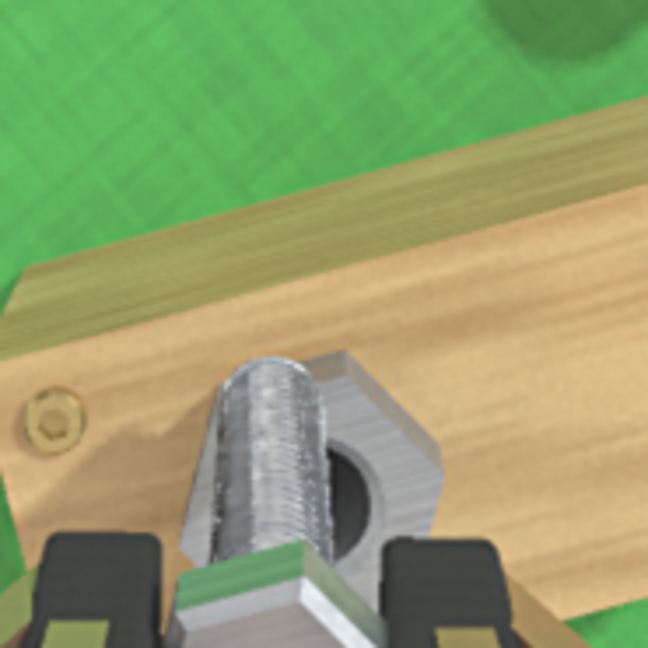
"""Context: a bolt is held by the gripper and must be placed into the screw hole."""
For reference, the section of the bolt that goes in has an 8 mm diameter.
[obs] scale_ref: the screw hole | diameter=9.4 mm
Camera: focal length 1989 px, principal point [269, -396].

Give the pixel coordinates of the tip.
[271, 406]
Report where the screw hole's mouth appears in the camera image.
[311, 511]
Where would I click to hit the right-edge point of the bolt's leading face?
[322, 408]
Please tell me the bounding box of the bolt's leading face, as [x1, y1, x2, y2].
[220, 355, 321, 457]
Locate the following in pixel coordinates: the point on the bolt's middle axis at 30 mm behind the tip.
[270, 598]
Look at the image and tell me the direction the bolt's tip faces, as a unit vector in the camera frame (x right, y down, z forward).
[0.00, 0.02, 1.00]
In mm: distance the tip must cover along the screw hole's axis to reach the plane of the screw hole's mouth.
6.5 mm
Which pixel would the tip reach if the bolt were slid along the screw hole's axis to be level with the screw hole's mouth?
[273, 377]
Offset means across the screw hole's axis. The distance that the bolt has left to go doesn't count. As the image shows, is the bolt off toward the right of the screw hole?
No
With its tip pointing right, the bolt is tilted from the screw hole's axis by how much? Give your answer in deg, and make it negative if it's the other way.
-1
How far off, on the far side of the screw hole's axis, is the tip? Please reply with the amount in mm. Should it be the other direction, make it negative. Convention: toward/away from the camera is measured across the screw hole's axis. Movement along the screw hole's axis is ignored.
-10.2
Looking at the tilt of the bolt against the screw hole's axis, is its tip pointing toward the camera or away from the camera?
toward
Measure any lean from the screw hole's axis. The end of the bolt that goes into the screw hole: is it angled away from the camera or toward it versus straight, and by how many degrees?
Toward the camera, 2°
